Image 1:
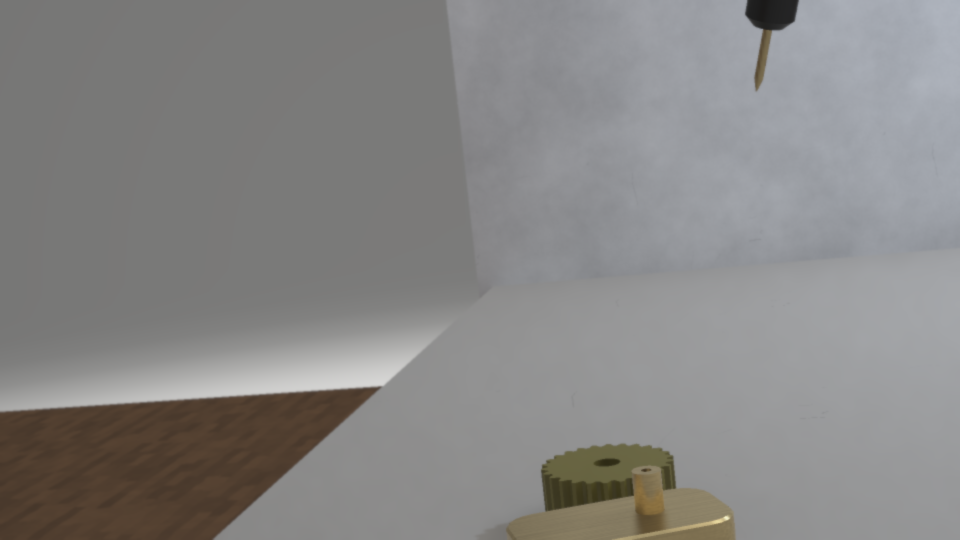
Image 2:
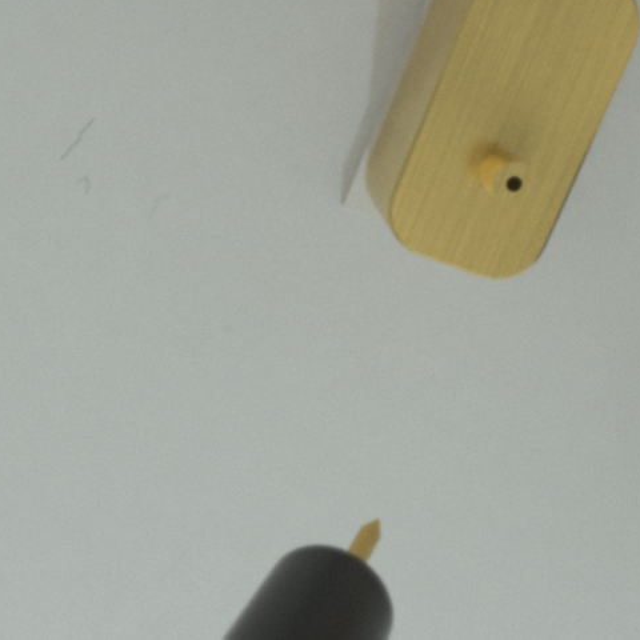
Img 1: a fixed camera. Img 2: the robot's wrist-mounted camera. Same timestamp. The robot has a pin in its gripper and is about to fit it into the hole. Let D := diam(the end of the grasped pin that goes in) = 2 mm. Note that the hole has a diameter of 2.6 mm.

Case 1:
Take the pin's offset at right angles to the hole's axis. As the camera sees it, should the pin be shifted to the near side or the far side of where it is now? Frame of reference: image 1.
the far side
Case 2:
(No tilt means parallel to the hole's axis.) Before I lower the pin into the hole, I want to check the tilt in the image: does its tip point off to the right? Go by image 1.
No
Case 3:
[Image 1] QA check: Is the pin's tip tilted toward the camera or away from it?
The tip is tilted 18° away from the camera.
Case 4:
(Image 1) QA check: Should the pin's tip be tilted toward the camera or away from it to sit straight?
The tip should be tilted 18° toward the camera.
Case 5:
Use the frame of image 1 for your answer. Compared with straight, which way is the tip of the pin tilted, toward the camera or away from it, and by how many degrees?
Away from the camera, 18°
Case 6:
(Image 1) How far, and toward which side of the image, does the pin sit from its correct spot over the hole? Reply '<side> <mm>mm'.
right 33mm
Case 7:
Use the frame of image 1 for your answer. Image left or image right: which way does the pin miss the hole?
Image right
